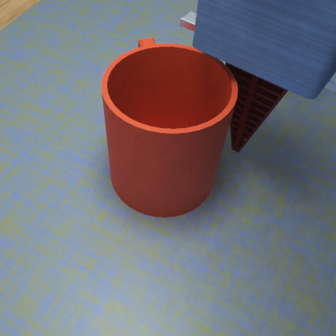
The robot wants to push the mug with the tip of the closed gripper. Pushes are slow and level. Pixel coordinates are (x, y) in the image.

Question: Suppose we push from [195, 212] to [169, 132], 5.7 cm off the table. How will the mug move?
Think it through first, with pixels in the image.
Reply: In the image, it goes mostly up.
The center of mass is at [162, 134]. Projected to the push's height, it's at [164, 117].
The push's line passes through the center of mass.
Pushing up, through the center of mass, slides it with almost no turn.
Answer: It slides along with almost no turn.
